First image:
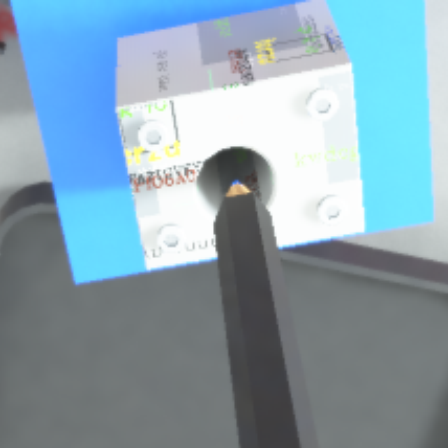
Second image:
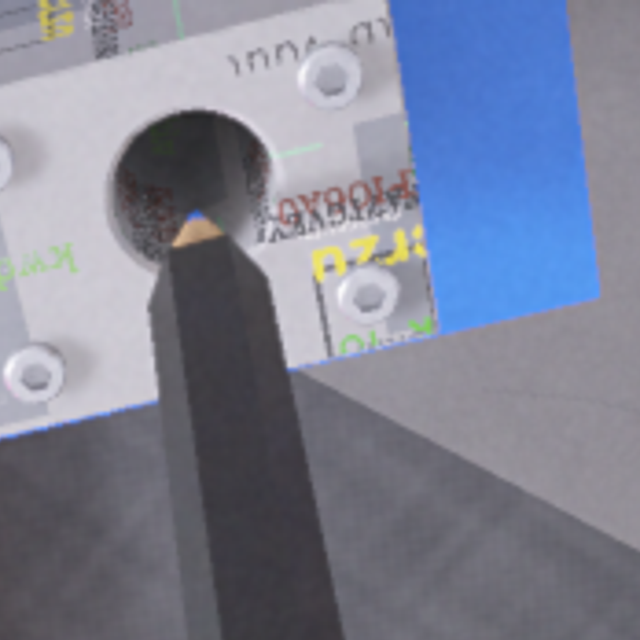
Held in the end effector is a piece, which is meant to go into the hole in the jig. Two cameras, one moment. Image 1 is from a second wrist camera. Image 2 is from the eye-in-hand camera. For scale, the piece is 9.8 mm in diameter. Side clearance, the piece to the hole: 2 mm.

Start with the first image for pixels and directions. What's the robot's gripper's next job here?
It's lined up and straight, so slide it straight in.
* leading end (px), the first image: [236, 183]
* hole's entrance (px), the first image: [234, 186]
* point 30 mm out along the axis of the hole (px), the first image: [246, 259]
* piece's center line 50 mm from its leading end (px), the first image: [257, 316]
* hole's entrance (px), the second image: [194, 194]
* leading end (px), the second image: [195, 217]
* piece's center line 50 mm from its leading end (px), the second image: [241, 492]
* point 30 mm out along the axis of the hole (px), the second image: [219, 345]
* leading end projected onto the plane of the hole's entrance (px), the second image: [194, 209]
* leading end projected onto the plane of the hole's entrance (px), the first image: [235, 179]
